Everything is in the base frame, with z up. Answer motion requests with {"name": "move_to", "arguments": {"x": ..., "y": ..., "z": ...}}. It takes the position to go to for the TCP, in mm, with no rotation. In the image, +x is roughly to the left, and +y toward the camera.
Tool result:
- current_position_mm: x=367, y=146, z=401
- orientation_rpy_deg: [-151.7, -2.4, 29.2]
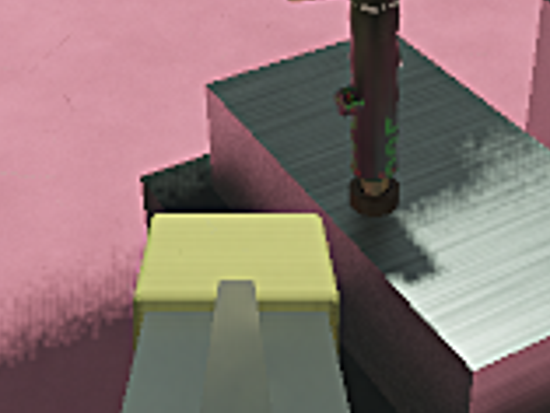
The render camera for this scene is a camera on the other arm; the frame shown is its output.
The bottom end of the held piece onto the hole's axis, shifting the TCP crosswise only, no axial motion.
{"name": "move_to", "arguments": {"x": 367, "y": 145, "z": 401}}
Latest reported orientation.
[-151.7, -2.4, 29.2]
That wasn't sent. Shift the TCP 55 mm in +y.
{"name": "move_to", "arguments": {"x": 367, "y": 201, "z": 401}}
